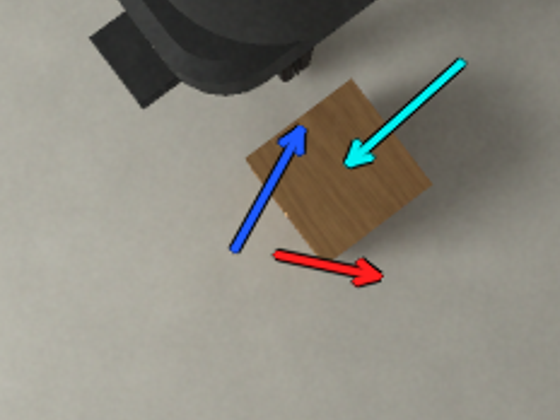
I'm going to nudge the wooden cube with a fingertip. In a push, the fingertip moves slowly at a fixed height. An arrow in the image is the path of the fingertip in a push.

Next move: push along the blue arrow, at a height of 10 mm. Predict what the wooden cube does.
It slides, and turns clockwise by about 45° (seen from above).
